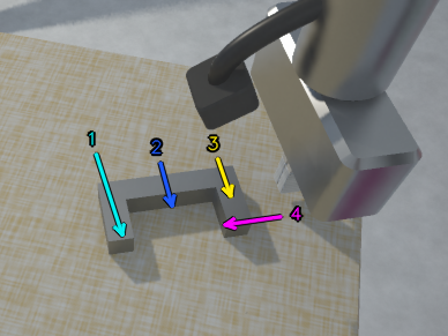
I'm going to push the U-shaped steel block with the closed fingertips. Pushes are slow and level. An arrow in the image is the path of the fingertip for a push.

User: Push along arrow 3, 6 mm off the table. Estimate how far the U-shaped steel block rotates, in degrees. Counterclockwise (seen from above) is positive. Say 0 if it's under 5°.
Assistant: -20
